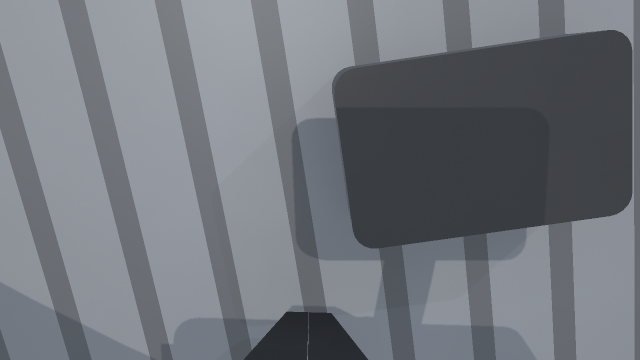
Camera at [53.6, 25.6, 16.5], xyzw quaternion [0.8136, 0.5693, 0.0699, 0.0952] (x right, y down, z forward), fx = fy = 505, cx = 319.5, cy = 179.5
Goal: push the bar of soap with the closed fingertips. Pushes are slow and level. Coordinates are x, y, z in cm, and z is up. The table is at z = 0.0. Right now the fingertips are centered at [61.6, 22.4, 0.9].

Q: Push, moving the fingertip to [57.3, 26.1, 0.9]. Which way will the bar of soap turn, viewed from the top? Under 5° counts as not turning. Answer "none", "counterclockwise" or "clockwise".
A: clockwise
